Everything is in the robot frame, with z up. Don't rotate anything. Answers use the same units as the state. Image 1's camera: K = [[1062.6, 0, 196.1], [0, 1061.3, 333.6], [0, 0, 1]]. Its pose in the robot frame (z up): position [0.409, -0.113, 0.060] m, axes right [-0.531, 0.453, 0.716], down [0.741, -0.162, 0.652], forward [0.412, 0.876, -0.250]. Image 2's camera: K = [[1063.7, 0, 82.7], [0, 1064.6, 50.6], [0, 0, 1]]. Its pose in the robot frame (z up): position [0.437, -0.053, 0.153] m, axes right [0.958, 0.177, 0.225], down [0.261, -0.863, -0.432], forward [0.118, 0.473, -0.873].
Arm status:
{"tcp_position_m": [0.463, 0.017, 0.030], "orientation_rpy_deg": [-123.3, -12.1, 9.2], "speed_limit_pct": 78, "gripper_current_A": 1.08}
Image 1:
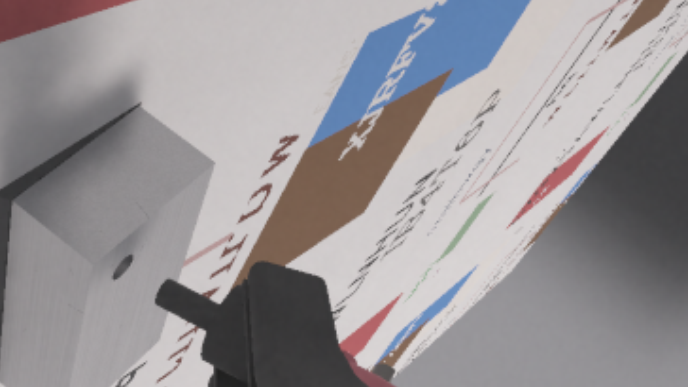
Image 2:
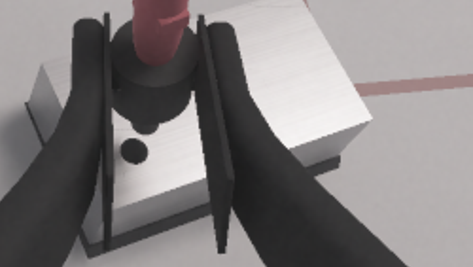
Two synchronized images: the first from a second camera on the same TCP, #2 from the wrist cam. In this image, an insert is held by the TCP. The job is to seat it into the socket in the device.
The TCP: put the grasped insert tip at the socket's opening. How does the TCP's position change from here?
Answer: [0.000, -0.002, -0.006]

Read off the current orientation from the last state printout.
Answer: [-123.3, -12.1, 9.2]
